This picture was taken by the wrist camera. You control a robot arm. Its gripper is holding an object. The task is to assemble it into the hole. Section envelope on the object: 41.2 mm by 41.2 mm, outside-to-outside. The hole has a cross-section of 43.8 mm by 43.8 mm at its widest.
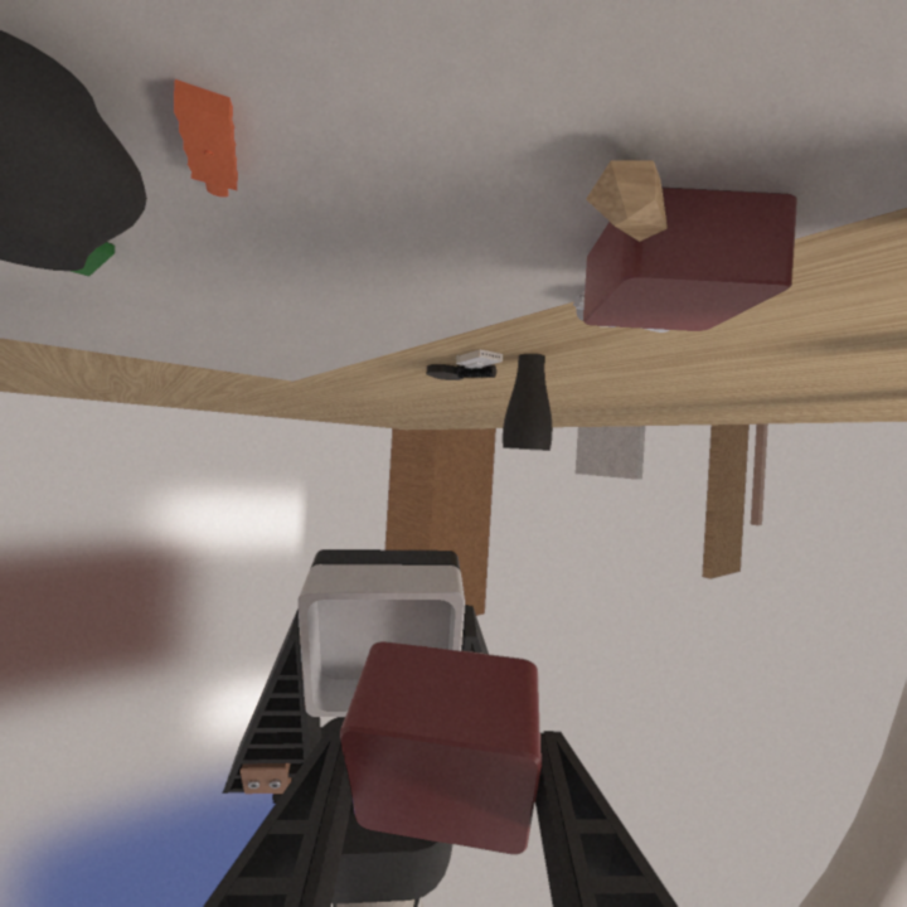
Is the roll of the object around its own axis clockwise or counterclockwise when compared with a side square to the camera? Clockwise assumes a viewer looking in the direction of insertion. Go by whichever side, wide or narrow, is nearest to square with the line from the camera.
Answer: Counterclockwise
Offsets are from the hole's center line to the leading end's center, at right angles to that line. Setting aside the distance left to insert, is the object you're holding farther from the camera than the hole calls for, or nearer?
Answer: Nearer
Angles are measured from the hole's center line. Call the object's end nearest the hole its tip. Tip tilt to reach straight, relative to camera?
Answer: 8° away from the camera.
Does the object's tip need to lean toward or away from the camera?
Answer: It needs to lean away from the camera.
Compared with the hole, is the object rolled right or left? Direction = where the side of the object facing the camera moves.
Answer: Left
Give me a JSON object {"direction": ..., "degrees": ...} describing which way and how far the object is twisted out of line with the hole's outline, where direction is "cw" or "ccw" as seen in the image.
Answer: {"direction": "ccw", "degrees": 3}
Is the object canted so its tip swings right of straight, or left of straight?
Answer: Right
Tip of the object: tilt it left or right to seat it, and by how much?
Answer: Left by 12°
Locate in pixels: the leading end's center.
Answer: (452, 701)
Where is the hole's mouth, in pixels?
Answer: (382, 658)
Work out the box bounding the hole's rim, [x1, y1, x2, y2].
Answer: [306, 599, 456, 712]
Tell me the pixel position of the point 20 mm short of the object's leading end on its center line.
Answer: (439, 787)
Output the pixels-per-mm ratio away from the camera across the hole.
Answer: 2.5
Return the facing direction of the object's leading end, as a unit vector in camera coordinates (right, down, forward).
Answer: [0.14, -0.46, 0.88]
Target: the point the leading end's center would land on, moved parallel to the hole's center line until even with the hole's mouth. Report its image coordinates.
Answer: (447, 638)
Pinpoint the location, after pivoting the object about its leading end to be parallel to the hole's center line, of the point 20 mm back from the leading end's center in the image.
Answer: (458, 780)
